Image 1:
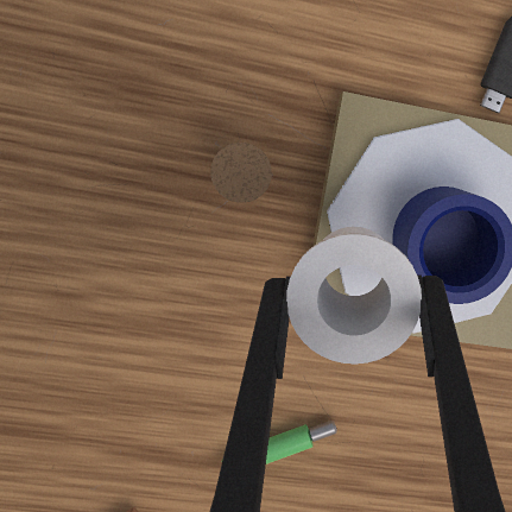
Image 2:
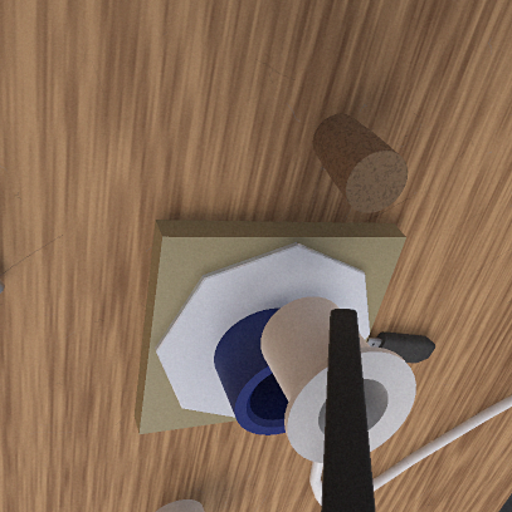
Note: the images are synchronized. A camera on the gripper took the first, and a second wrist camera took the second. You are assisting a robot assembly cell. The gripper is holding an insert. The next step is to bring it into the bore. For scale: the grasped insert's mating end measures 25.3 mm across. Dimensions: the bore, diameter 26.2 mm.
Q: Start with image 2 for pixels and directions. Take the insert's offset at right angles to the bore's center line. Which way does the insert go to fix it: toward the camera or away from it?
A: Away from the camera, 36.3 mm.
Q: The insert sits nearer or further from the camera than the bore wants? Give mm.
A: Nearer, 36.3 mm.
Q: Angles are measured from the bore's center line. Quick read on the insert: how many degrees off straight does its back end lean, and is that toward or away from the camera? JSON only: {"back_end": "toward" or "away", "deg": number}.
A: {"back_end": "toward", "deg": 7.8}
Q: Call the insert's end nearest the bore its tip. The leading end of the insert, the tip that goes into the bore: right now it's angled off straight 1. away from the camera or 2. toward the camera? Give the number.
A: 1
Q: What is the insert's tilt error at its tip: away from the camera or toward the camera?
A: The tip is off by 7.8° away from the camera.
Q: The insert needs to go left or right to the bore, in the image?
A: Left
